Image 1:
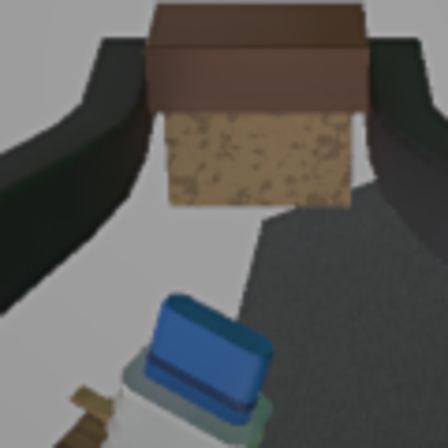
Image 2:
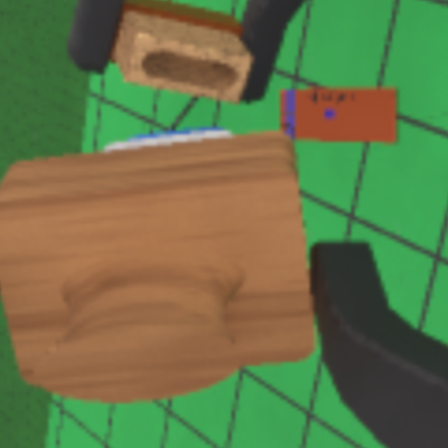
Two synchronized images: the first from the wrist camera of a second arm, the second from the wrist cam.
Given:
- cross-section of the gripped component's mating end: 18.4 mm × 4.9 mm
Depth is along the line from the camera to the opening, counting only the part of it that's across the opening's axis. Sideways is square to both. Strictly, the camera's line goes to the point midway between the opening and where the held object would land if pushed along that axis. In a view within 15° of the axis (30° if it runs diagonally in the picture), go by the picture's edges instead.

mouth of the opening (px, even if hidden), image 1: (261, 188)
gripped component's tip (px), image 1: (218, 323)
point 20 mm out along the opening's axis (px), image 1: (263, 307)
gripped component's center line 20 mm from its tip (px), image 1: (187, 420)
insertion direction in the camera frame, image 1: [0.00, -0.88, -0.48]
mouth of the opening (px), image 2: (189, 70)
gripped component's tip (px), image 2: (178, 143)
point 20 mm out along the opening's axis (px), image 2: (213, 110)
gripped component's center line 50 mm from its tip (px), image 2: (154, 274)
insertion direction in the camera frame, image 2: [-0.21, -0.49, 0.85]
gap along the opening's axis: 26.9 mm
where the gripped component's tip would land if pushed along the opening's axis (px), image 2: (149, 86)
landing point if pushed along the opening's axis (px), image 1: (212, 168)
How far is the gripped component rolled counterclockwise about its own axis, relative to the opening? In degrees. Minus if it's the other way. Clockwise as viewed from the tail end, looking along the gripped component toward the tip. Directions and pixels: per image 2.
24
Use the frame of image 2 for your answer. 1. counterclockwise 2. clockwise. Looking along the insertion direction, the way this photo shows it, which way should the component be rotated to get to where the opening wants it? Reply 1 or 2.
2
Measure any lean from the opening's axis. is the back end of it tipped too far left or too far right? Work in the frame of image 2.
left
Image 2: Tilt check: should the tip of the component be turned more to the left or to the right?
left
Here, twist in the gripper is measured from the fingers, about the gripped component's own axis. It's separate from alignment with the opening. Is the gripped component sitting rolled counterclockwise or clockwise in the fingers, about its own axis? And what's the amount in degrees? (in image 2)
counterclockwise, 8°
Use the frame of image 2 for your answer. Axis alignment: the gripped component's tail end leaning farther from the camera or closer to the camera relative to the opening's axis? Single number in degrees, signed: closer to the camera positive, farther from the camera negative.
11
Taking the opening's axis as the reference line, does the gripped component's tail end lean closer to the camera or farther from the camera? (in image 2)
closer
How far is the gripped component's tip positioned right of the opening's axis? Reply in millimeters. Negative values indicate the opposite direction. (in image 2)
-8.1
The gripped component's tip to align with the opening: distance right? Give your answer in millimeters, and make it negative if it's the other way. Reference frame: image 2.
8.1
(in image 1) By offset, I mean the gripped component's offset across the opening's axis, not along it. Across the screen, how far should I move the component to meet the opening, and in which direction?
6.4 mm to the right
